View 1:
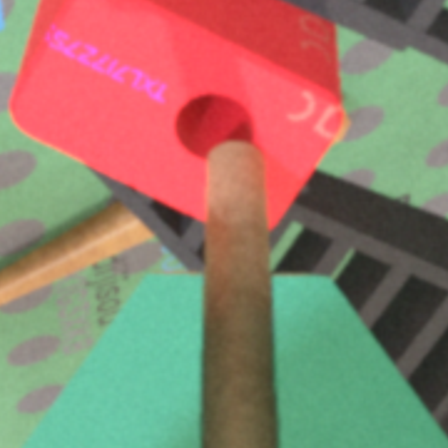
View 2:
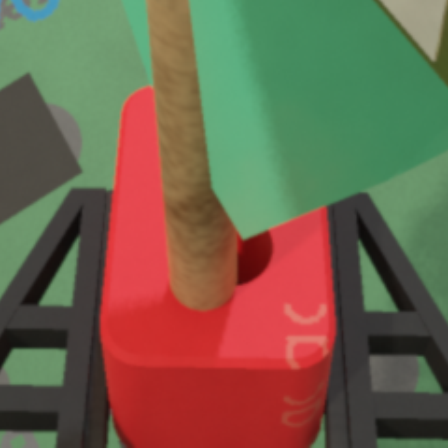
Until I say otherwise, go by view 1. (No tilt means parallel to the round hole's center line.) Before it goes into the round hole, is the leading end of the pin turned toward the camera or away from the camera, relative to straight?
toward
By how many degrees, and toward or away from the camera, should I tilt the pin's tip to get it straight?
2 degrees, away from the camera.
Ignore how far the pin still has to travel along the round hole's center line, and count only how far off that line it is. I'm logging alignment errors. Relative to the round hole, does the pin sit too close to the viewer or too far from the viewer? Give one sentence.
It sits too far from the viewer.
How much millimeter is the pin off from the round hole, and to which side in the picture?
2 mm to the right
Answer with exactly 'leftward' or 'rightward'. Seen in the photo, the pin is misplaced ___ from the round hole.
rightward
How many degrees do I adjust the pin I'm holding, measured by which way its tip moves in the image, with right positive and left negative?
2°
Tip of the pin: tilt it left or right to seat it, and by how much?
Right by 2°
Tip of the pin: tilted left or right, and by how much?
Left by 2°
